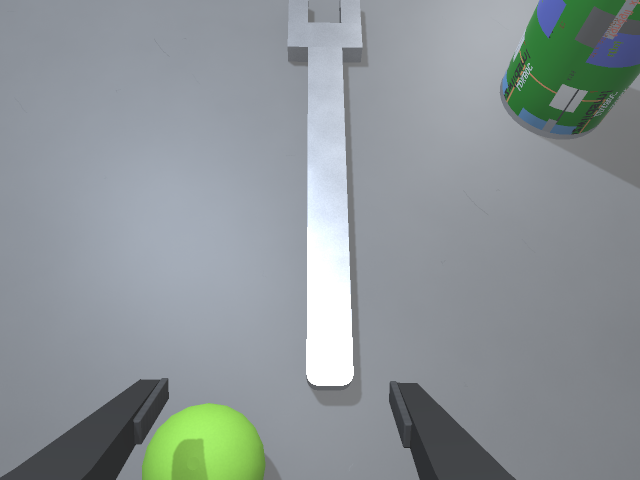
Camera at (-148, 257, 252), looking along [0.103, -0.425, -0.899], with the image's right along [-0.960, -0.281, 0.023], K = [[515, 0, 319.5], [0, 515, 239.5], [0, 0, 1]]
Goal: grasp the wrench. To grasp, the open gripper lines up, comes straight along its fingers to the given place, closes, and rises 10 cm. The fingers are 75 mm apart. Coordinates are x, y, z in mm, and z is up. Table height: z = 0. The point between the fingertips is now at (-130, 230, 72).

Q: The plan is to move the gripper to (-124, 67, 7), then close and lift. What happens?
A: It's held firmly, and lifts cleanly.

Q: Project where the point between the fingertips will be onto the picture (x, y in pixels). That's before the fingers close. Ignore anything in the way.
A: (362, 134)

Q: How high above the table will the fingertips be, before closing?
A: 7 mm

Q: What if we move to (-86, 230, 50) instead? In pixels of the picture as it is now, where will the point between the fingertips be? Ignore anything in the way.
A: (174, 366)

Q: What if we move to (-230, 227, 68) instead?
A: (572, 471)
